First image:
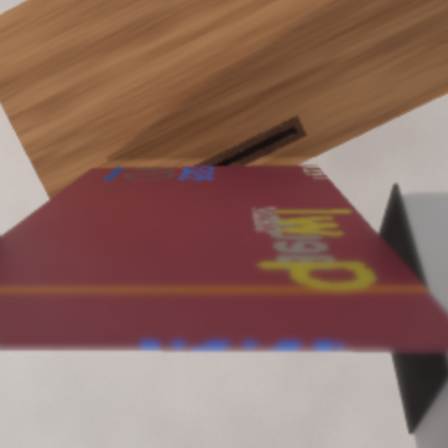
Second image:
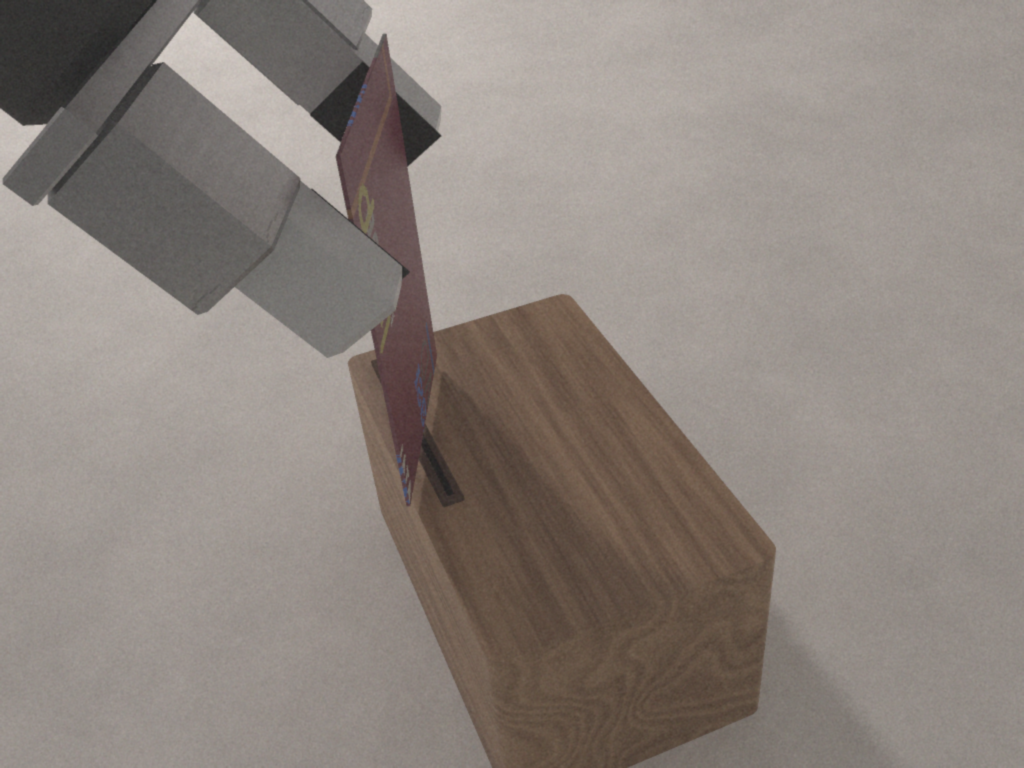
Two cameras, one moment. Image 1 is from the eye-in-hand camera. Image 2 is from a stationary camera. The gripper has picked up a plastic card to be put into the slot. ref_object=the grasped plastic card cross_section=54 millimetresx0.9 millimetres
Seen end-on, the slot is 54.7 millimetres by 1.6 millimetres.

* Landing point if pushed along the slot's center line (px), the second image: (423, 429)
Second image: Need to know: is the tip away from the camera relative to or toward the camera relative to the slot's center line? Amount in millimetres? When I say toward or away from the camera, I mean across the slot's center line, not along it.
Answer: 3 mm toward
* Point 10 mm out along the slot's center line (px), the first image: (190, 187)
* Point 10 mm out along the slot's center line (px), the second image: (407, 391)
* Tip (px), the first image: (203, 168)
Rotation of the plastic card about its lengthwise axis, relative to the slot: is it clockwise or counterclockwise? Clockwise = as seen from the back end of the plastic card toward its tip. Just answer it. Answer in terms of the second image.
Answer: Clockwise
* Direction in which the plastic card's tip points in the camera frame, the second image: [0.08, 0.77, 0.64]
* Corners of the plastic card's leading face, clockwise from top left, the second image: (433, 359), (436, 359), (411, 502), (407, 502)
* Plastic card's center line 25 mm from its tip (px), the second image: (408, 343)
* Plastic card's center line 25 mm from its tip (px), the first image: (197, 191)
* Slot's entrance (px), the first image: (193, 178)
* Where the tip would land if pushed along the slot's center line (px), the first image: (203, 167)
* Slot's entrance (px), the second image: (413, 422)
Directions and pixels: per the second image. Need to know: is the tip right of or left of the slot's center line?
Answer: Right
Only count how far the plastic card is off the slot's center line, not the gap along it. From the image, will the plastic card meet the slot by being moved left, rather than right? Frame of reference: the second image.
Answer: Yes
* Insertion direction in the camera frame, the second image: [0.08, 0.77, 0.64]
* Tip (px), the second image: (423, 425)
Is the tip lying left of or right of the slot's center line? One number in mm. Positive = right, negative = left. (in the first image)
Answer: 2
